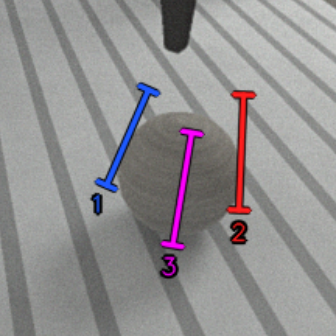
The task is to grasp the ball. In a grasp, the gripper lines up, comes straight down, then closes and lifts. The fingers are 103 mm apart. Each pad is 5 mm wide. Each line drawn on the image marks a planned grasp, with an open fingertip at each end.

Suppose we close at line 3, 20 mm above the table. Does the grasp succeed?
Yes.
